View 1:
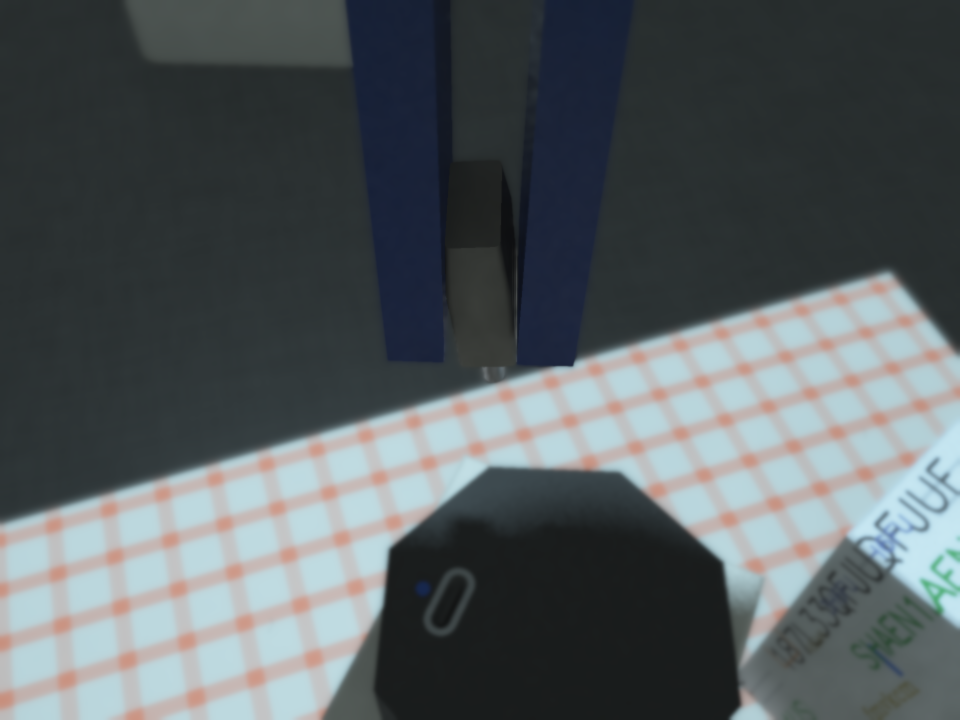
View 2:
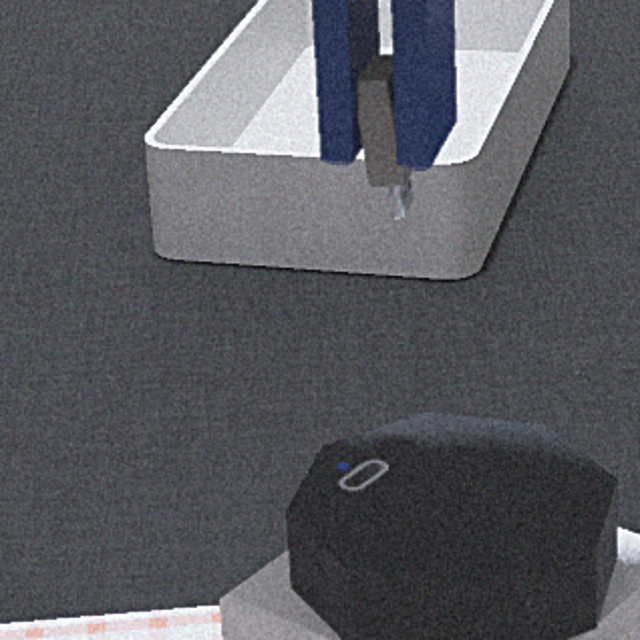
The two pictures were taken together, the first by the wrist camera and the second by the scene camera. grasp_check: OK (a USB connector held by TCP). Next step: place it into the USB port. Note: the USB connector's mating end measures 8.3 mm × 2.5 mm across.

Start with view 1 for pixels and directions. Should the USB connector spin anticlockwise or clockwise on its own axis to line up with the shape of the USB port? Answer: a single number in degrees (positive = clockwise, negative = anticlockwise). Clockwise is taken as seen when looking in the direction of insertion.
+22.9

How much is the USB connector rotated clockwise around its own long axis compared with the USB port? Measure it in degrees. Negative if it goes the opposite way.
-22.9

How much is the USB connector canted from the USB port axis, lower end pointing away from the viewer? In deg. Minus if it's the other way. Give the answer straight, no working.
+3.1

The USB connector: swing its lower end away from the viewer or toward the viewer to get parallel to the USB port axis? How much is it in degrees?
Toward, 3.1°

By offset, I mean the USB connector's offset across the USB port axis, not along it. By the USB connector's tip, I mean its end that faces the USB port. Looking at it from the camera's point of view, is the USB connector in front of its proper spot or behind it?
behind

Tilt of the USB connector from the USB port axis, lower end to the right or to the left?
Right

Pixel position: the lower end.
[494, 353]

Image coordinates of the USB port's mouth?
[449, 601]

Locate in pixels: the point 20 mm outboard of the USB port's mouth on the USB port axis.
[447, 542]

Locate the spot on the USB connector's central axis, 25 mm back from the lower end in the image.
[474, 203]

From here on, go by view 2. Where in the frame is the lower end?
[402, 207]

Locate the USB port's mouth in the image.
[363, 475]

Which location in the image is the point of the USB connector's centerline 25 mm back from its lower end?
[379, 67]

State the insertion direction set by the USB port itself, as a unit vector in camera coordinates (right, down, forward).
[0.08, 0.92, 0.39]

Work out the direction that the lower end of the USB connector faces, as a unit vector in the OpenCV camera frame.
[0.19, 0.90, 0.40]

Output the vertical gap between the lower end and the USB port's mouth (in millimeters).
43.6 mm

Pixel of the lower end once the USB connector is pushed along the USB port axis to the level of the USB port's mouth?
[411, 440]

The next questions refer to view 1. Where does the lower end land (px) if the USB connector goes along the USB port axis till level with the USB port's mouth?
[487, 522]
